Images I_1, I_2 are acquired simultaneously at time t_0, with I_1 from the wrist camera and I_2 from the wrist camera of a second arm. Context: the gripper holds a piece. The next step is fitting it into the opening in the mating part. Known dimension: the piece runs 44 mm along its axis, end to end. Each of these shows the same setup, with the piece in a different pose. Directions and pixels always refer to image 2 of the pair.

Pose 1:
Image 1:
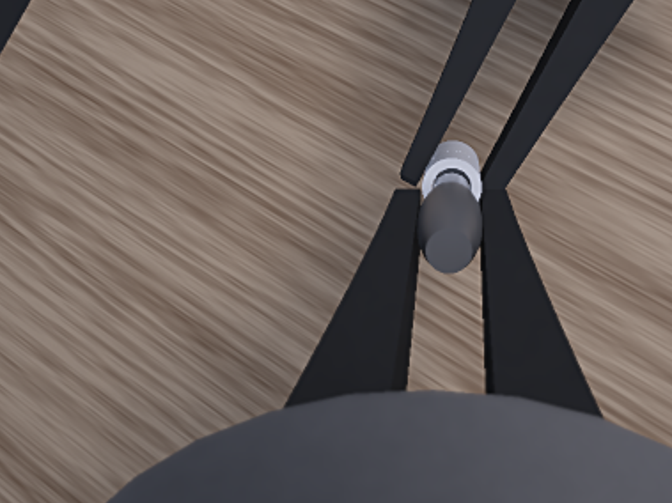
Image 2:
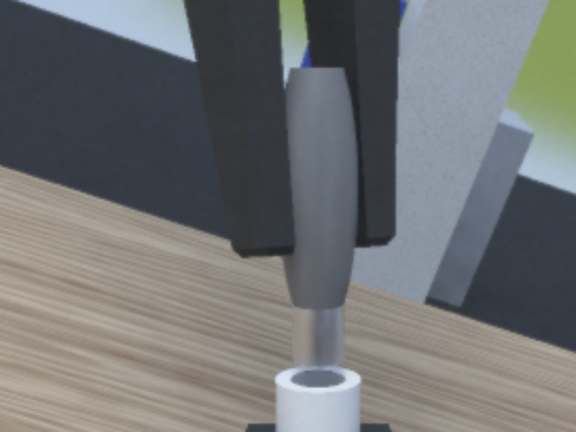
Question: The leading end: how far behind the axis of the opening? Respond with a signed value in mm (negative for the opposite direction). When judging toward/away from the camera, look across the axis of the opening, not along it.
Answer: 0
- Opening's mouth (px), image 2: [318, 378]
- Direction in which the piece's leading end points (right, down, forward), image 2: [0.00, 0.97, 0.25]

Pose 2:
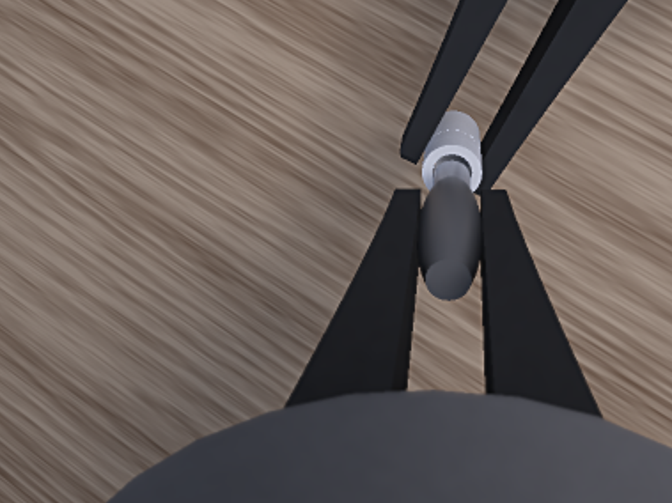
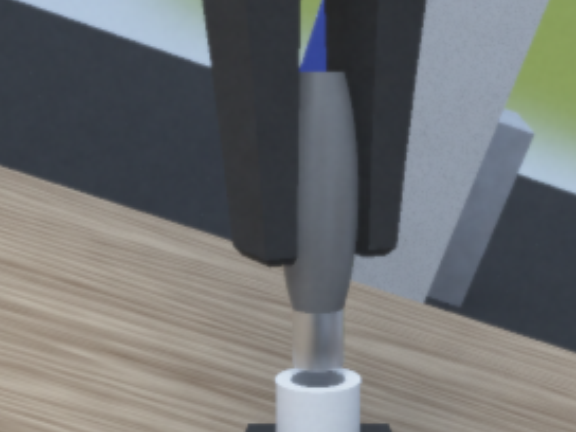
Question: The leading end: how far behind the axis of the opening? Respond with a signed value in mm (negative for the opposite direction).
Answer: 0
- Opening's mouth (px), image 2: [318, 378]
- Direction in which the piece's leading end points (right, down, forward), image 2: [0.00, 0.97, 0.25]

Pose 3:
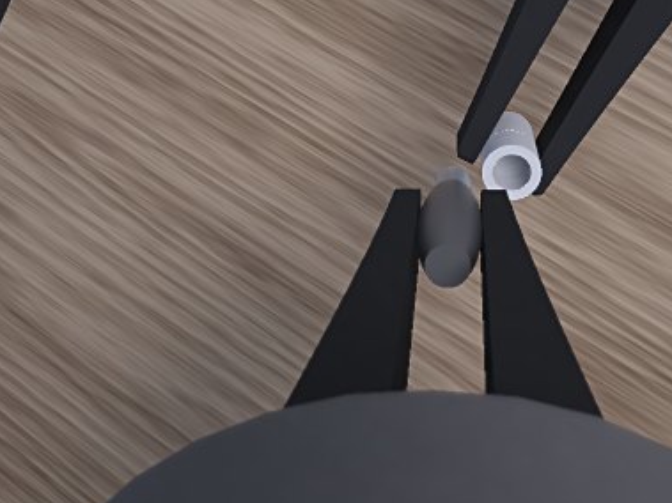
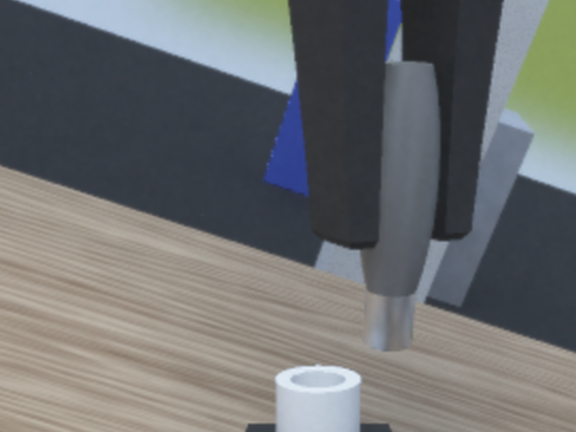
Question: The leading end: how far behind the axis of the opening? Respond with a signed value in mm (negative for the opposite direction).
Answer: 7
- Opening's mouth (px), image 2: [318, 378]
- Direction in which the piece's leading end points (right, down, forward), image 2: [-0.05, 0.94, 0.33]

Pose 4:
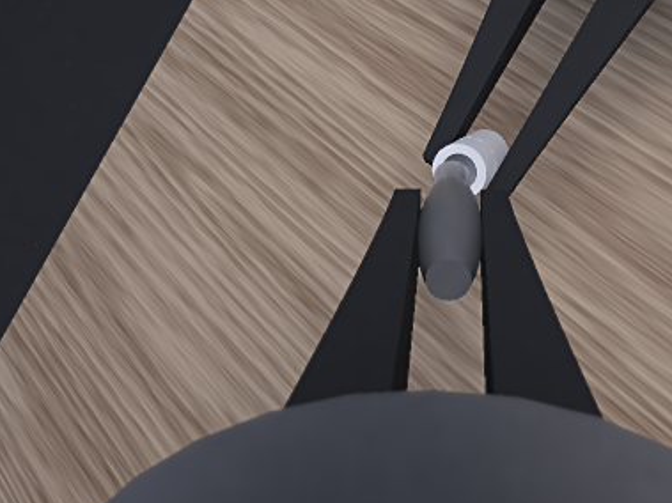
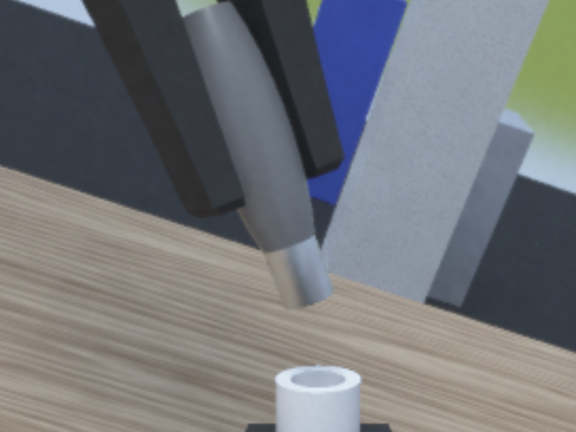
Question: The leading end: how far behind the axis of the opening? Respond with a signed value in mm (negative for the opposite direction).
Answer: -2
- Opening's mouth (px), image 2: [318, 378]
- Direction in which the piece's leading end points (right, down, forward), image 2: [0.33, 0.92, 0.21]
